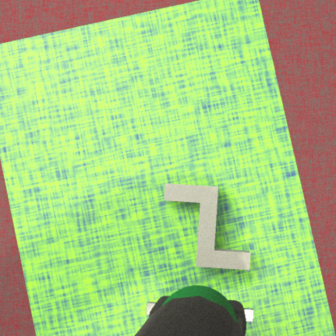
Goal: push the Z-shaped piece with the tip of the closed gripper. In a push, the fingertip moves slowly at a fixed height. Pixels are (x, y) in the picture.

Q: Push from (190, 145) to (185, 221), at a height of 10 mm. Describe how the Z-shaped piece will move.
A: It slides, and turns counterclockwise by about 15° (seen from above).
